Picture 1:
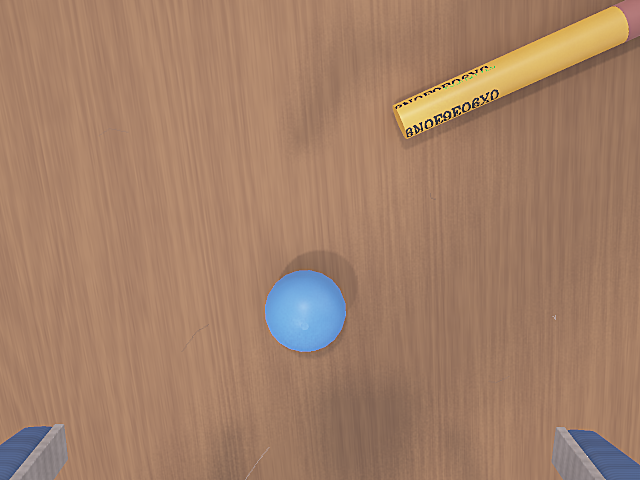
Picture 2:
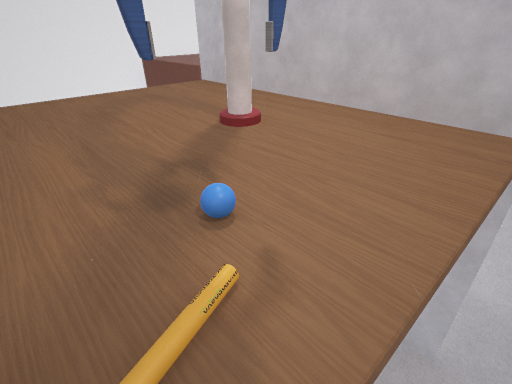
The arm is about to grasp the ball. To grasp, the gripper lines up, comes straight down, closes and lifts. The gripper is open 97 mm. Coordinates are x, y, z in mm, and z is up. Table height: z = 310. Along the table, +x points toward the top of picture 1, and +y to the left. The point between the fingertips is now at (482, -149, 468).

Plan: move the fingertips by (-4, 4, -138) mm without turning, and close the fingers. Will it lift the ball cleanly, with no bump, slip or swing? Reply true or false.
false

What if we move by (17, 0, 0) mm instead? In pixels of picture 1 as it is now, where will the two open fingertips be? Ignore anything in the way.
(57, 364) and (561, 368)

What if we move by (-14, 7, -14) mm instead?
(69, 456) and (490, 459)

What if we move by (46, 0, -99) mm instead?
(174, 160) and (447, 163)

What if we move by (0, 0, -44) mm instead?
(136, 347) and (486, 350)

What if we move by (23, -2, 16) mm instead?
(18, 372) and (617, 377)
